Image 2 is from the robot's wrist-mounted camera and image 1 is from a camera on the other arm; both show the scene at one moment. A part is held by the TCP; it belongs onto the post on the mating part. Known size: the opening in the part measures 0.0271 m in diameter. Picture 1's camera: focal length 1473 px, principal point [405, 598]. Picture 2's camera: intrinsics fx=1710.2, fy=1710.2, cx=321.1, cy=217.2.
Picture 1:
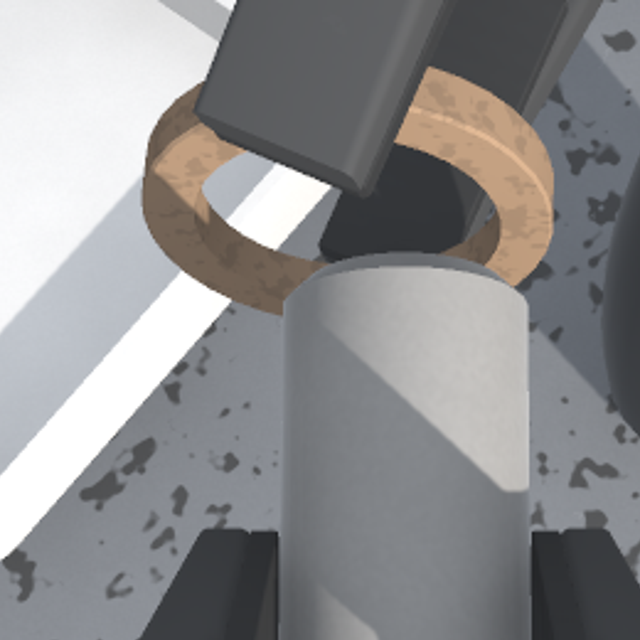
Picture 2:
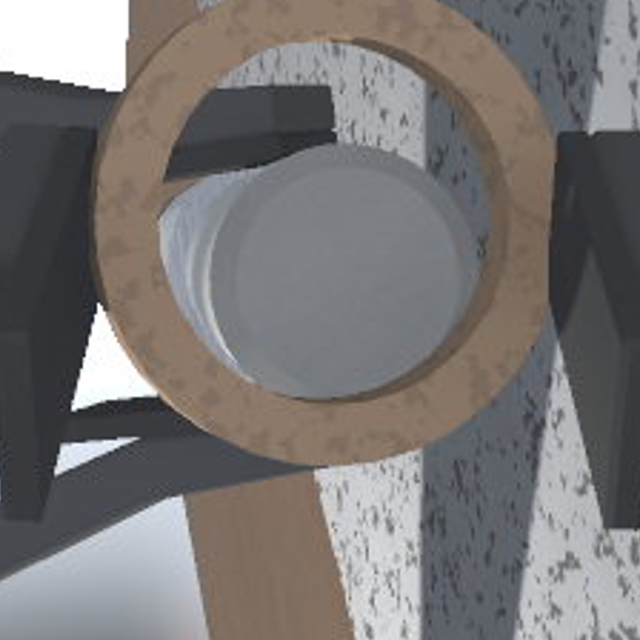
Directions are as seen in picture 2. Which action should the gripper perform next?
Swing the part's back end 10° to the left, pivoting on its leading end. Shift the part 0.27 cm to the right and 0.47 cm toward the bottom of the picture. Then guide it straight on.
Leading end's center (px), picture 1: [347, 228]
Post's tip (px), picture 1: [405, 289]
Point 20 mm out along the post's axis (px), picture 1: [405, 78]
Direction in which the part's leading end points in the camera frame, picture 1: [-0.04, 0.95, -0.31]
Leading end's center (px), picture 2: [322, 220]
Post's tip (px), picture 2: [348, 280]
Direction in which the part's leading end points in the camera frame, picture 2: [-0.29, 0.00, 0.96]
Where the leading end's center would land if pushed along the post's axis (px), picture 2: [315, 220]
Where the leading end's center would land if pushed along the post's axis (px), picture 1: [347, 281]
